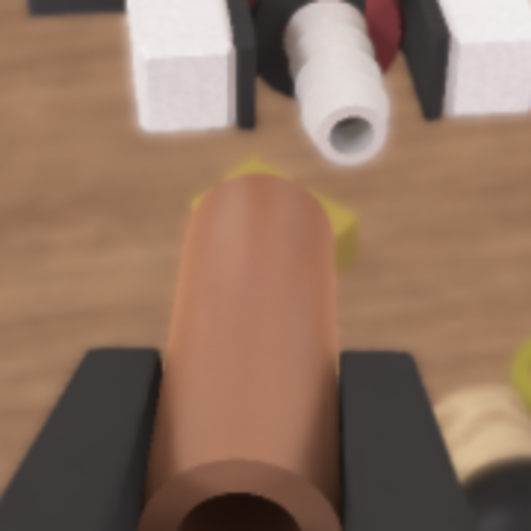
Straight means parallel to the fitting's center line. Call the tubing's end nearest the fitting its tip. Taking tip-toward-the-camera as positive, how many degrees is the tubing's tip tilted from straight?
-14.4 degrees

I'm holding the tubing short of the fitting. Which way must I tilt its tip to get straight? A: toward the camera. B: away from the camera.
A

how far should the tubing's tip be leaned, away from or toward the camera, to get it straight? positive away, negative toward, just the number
-14.4°

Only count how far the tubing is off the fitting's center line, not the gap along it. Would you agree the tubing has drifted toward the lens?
No

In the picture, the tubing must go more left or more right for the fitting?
More right

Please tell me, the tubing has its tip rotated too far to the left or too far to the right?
Too far to the right.

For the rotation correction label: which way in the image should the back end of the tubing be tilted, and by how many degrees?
Right, 5.1°

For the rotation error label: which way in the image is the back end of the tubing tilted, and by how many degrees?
Left, 5.1°
